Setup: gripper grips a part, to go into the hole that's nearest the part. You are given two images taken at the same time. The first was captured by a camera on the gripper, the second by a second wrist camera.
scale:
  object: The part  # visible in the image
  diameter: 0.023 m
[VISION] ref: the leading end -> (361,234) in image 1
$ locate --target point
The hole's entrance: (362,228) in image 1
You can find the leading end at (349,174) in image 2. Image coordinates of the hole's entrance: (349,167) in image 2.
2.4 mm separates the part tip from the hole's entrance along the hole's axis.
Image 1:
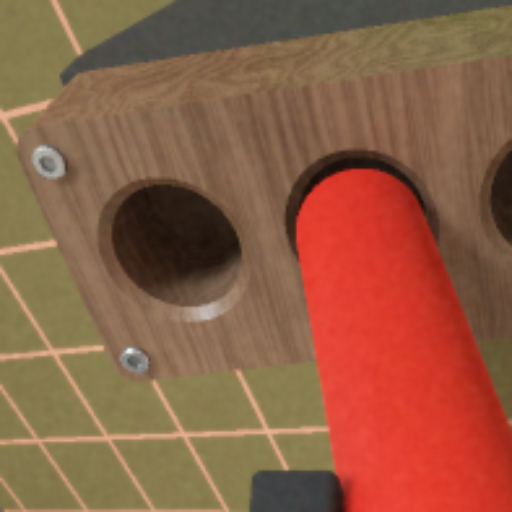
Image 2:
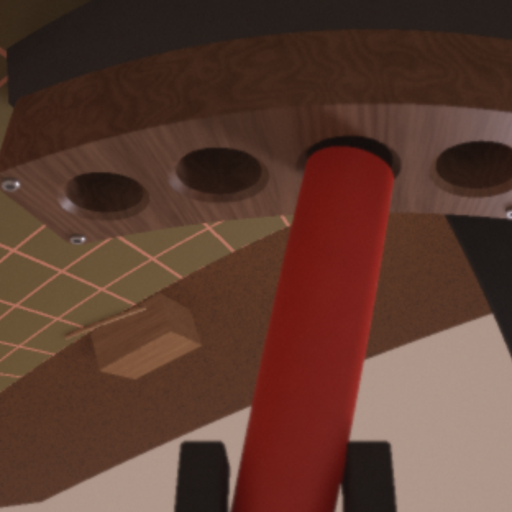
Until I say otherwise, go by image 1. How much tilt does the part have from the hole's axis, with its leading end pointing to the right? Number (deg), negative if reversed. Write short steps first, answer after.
Leading end at (361,234)
50 mm back along its center line: (406,391)
If it were straight, that would be at (335,394)
The difference has a component of 69.2 px to the right
At about 7.27 px/mm, that's 69.2 / 7.27 = 9.5 mm
Its back end leans asin(9.5 / 50) = 11° that way, so its leading end points to the left
=> -11

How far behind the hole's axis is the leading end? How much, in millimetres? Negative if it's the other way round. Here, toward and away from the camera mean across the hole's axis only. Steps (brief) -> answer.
Image 1: leading end at (361,234), hole at (362,228)
Image 2: leading end at (349,174), hole at (349,167)
Let g be the gap along the axis, d the offset away from image 1's camera, and s the offset to the right in image 1
s ≈ 0.0 mm
In image 1 it looks 1.0 mm out along the axis: 0.42 g + 0.91 d = 1.0
In image 2 it looks 1.9 mm out along the axis: 0.8 g - 0.56 d - 0.22 s = 1.9
Solving: g = 2.4 mm, d = 0.0 mm
=> 0.0

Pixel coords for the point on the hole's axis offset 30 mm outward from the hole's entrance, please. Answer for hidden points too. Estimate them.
(348,312)

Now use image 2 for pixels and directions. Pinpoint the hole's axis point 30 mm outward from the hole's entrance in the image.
(354,264)

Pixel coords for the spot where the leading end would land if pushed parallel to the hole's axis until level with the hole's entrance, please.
(349,167)

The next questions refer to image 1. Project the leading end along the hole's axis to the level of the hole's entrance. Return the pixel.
(362,228)

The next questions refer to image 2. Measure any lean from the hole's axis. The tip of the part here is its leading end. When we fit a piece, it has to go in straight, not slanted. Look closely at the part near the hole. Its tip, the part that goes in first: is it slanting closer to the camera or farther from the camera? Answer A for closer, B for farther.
B

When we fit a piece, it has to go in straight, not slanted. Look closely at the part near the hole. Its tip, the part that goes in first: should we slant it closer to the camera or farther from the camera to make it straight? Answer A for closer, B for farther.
A
